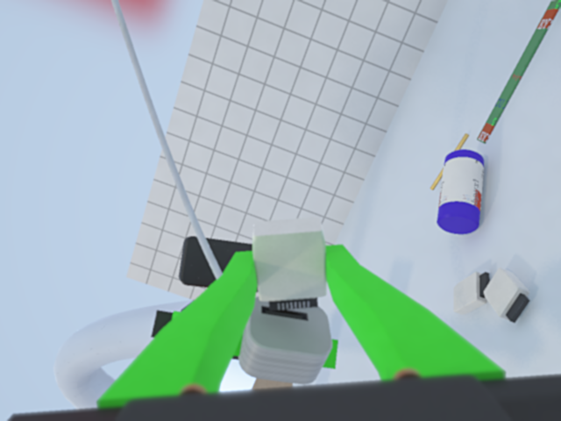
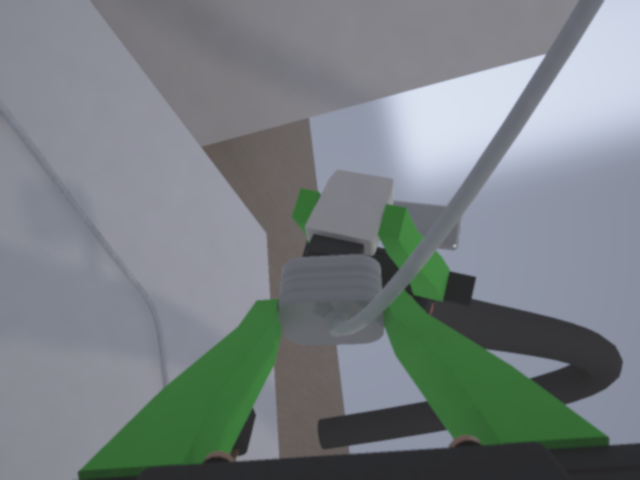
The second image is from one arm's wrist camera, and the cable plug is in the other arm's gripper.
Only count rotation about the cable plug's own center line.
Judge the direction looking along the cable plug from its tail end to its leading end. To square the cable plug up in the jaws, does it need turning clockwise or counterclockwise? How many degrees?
0.0°
